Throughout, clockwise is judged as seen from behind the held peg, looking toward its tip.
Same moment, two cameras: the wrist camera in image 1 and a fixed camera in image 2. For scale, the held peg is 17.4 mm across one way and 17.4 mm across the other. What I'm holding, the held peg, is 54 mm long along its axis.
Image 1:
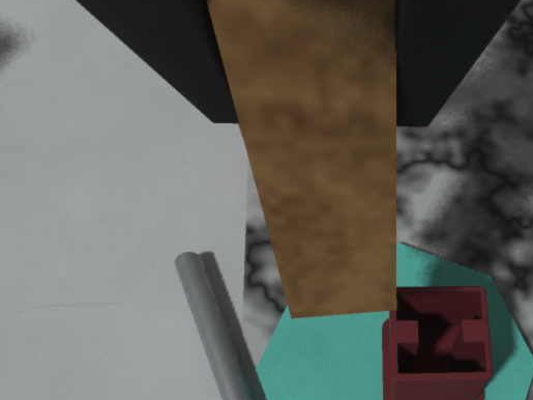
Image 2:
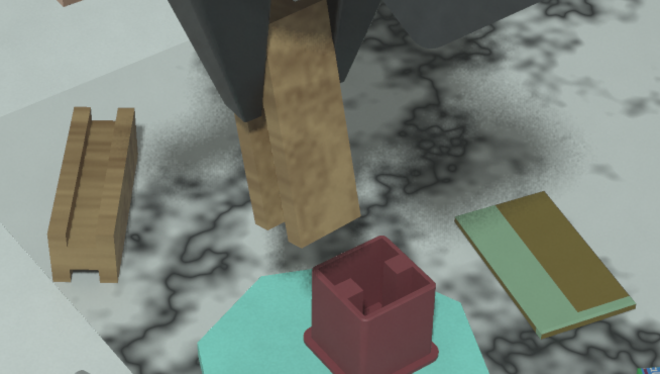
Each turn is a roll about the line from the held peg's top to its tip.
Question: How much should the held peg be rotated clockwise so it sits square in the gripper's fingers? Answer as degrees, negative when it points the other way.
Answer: 5
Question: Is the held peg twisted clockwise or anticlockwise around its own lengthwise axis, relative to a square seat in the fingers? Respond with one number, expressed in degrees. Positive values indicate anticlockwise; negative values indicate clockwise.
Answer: 5
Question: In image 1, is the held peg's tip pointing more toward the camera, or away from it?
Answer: Away
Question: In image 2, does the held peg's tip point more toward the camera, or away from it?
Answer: Away
